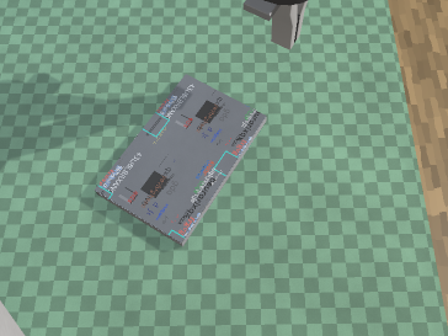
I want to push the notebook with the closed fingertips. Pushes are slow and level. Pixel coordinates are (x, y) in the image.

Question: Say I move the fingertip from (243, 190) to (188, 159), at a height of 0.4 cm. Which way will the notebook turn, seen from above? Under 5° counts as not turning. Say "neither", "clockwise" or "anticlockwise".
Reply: neither

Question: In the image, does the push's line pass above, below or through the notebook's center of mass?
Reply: Through it

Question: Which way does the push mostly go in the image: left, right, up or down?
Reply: left
